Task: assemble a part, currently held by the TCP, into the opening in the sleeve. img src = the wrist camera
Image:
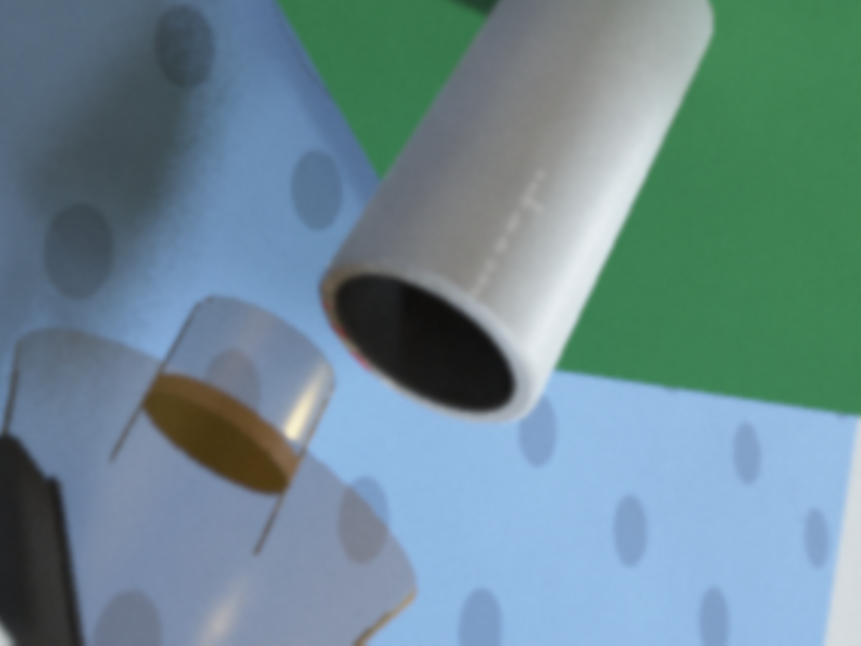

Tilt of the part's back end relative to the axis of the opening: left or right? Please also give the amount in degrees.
5 deg right

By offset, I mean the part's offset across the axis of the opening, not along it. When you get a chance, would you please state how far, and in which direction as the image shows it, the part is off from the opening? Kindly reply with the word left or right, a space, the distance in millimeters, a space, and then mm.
left 10.0 mm

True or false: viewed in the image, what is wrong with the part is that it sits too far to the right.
False

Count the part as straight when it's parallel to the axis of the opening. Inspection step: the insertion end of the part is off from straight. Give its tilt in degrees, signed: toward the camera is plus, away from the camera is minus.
5°

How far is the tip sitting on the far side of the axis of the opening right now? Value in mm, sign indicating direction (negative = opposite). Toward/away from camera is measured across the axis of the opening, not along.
12.7
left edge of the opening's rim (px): [340, 291]
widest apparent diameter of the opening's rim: 197 px
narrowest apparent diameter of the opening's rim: 94 px
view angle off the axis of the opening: 58 deg
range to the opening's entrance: 10.9 cm
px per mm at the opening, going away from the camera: 6.9
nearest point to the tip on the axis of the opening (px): [415, 352]
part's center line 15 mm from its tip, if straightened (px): [174, 481]
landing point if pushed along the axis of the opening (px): [269, 336]
